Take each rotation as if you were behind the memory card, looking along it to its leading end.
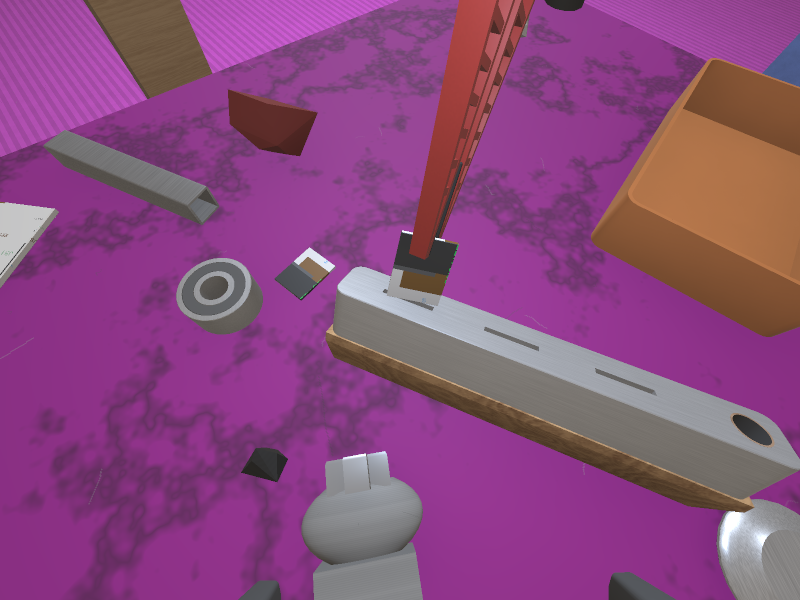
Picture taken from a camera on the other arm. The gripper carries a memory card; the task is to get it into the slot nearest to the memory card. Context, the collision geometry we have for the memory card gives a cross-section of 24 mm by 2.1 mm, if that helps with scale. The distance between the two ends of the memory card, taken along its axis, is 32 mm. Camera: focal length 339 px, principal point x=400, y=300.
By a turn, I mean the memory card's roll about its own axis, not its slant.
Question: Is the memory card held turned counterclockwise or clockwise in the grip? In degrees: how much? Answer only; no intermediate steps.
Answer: Counterclockwise, 21 degrees
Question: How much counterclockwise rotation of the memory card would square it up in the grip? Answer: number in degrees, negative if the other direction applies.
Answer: -21
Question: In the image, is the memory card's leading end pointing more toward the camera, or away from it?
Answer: Away
